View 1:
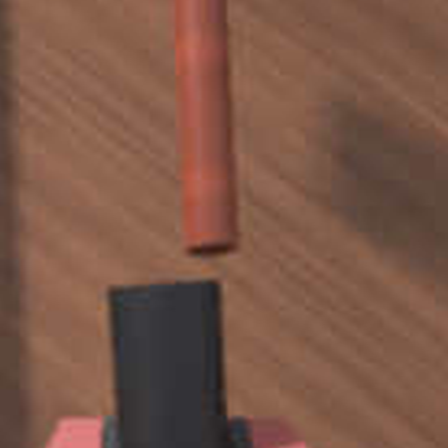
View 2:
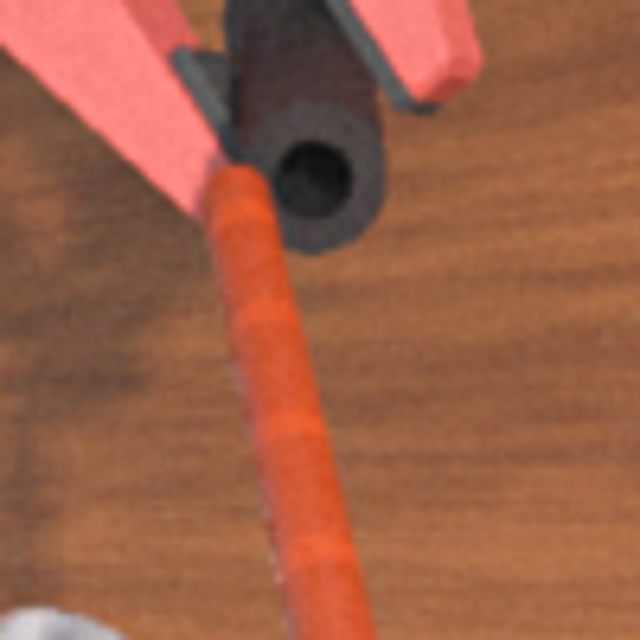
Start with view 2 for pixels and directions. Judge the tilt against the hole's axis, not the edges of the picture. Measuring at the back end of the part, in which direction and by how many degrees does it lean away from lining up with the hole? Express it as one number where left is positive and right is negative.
-6.9°

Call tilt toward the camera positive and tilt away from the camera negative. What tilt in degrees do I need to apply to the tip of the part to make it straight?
-10.2°

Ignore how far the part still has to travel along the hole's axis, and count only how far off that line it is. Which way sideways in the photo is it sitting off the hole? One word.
left

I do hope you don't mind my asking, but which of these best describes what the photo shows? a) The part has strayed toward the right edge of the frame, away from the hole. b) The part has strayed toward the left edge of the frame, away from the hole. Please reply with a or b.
b

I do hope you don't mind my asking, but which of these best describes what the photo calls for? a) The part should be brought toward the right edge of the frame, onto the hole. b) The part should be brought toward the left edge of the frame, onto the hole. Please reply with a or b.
a
